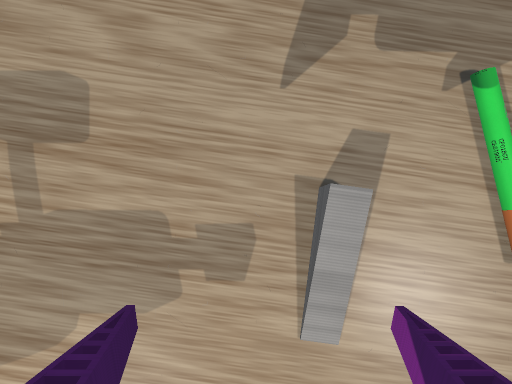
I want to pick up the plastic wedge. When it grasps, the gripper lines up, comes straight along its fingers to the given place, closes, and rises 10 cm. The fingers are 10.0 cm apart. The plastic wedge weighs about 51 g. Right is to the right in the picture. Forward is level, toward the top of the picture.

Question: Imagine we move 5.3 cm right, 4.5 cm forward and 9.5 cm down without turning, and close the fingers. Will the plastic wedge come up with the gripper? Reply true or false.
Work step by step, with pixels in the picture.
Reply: Open fingertips: [262, 206] and [410, 207]
Their height above the table: 1.6 cm
Way in: clear.
The fingers overlap it by 1.7 cm from their tips.
Width at the pads: 2.8 cm
Once gripped, the pads press on it head-on.
Weight: about 51 g
Center of mass: [334, 244]
The pads can hold that.
Answer: true

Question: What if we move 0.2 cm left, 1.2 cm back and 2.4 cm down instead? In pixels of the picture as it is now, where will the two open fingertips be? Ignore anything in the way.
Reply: [148, 328] and [367, 329]

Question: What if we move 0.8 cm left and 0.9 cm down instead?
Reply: [124, 310] and [365, 310]
